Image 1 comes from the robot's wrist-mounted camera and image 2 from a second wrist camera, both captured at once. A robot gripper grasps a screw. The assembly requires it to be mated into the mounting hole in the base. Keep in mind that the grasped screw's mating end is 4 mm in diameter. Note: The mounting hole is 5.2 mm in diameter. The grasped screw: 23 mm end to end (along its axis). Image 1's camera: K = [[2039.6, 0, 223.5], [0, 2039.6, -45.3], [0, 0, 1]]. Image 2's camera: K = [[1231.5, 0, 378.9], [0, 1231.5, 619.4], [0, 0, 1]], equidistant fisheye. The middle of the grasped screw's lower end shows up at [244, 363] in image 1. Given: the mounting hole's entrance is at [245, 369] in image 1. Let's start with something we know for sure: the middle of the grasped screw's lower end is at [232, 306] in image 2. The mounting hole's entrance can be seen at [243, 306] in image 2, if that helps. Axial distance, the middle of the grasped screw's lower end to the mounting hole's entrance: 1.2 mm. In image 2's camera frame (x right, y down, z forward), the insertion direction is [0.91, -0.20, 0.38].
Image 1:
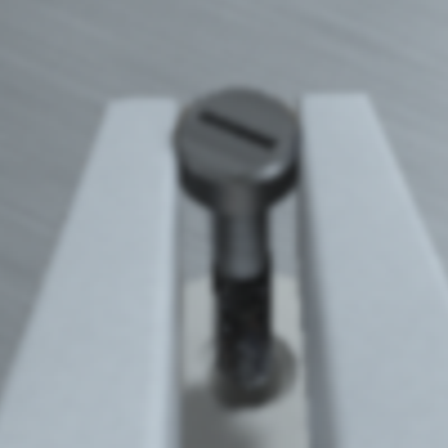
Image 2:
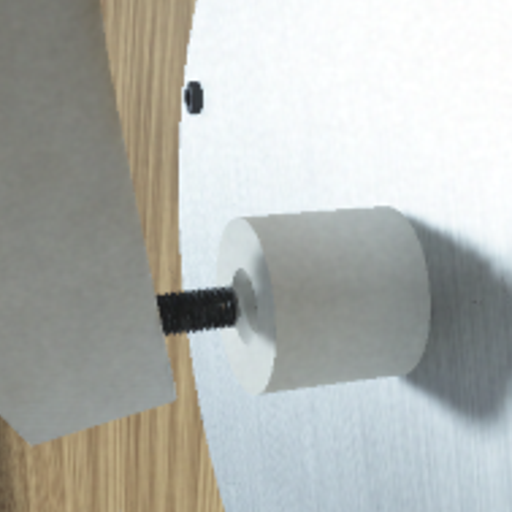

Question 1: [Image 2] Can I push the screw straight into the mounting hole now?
Yes. It's lined up and straight, so slide it straight in.
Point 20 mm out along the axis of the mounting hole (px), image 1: [240, 171]
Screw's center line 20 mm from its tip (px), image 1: [238, 163]
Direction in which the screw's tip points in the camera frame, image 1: [0.03, 0.73, 0.68]
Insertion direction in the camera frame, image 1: [0.02, 0.73, 0.68]
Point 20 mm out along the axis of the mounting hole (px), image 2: [26, 335]
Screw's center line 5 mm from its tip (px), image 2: [179, 312]
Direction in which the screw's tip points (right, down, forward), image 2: [0.90, -0.20, 0.38]
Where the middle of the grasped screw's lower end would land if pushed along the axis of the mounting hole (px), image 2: [244, 304]
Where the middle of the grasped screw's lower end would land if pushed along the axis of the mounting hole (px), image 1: [244, 374]
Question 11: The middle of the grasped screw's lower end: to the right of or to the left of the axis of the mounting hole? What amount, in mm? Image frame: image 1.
0.0 mm
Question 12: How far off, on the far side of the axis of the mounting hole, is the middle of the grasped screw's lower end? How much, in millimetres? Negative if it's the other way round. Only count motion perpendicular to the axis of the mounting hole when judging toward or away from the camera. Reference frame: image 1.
-0.4
